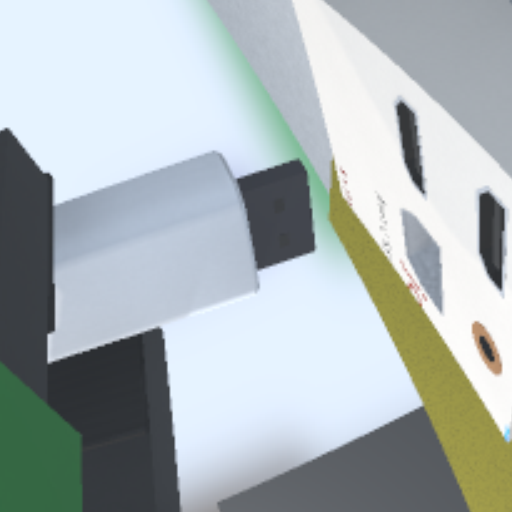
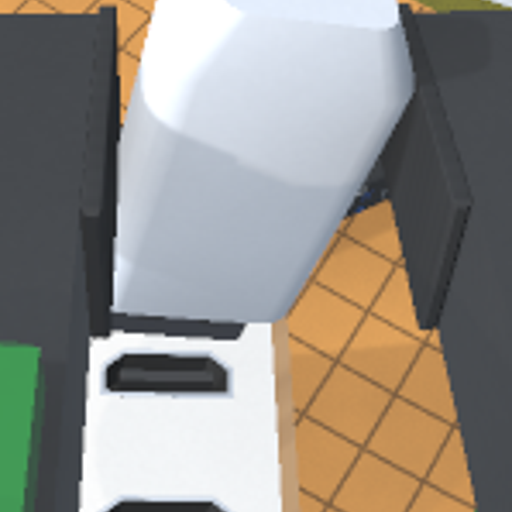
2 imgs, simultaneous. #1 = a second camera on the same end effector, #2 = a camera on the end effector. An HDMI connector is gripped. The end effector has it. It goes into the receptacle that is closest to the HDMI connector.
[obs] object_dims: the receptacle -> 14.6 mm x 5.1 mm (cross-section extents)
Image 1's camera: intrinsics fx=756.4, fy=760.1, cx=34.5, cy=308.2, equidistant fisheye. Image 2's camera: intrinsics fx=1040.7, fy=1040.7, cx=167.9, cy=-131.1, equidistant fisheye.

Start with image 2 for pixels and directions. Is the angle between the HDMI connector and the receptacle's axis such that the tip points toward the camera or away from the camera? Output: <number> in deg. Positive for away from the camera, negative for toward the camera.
-5
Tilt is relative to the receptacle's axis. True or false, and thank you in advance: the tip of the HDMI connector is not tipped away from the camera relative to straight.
True
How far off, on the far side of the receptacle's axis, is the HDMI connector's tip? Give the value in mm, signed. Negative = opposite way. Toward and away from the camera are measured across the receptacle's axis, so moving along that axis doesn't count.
0
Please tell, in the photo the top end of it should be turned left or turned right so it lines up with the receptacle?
left
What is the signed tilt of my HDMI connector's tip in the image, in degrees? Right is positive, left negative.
-6°
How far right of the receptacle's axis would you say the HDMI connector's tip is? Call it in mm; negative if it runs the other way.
-1
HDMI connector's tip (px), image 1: (306,201)
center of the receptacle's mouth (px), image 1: (410,145)
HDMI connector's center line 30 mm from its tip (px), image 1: (85,275)
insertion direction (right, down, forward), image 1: [0.88, -0.43, -0.20]
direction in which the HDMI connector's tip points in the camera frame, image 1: [0.94, -0.31, -0.17]
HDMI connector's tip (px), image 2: (171,319)
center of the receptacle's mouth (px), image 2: (167,373)
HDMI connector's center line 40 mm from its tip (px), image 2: (274,76)
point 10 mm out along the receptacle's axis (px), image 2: (174,341)
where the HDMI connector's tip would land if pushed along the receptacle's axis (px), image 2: (159,373)
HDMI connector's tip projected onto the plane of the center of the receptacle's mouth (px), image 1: (411,150)
